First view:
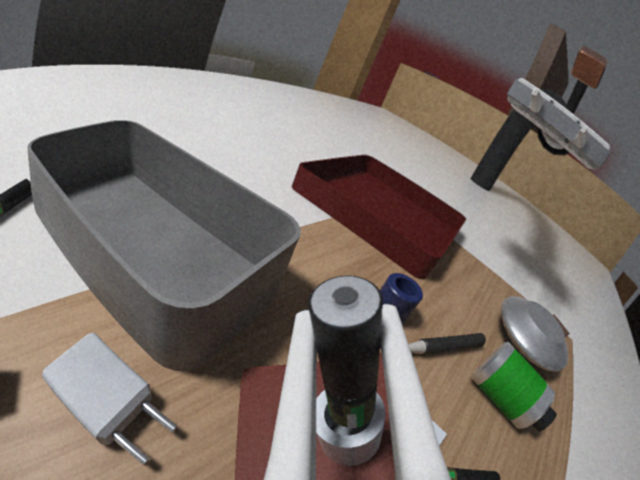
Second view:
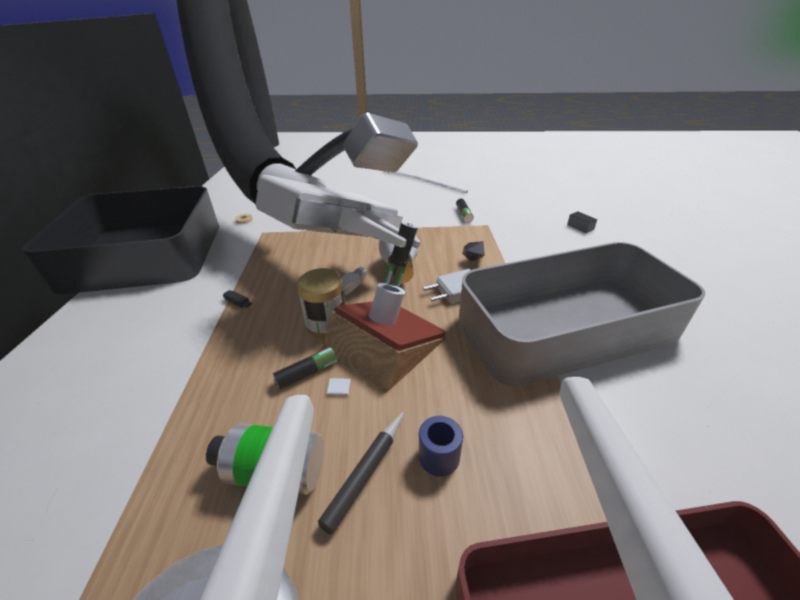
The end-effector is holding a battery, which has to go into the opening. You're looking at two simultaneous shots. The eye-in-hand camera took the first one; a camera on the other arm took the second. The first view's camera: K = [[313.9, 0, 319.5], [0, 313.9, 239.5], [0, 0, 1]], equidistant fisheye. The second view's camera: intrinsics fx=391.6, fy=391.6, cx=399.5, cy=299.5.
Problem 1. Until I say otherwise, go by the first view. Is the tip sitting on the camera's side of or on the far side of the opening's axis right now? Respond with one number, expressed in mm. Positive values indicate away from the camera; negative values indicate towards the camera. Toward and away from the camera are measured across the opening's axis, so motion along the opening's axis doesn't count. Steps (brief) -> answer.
The first view: tip at (352, 407), opening at (348, 413)
The second view: tip at (391, 283), opening at (391, 288)
Let g be the gap along the axis, d the offset away from the first view's camera, and s the offset to the right in the first view
s ≈ 1.3 mm
In the first view it looks 1.7 mm out along the axis: 0.37 g + 0.93 d - 0.02 s = 1.7
In the second view it looks 4.4 mm out along the axis: 0.96 g - 0.17 d - 0.21 s = 4.4
Solving: g = 4.9 mm, d = -0.1 mm
Final answer: -0.1
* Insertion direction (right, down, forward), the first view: [0.10, 0.80, 0.59]
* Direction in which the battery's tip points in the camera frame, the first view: [0.10, 0.81, 0.57]
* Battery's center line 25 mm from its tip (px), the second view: (400, 254)
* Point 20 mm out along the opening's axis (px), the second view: (397, 266)
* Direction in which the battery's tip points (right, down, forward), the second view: [-0.29, 0.91, 0.31]
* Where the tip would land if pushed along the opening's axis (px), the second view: (390, 288)
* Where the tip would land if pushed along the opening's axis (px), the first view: (352, 413)
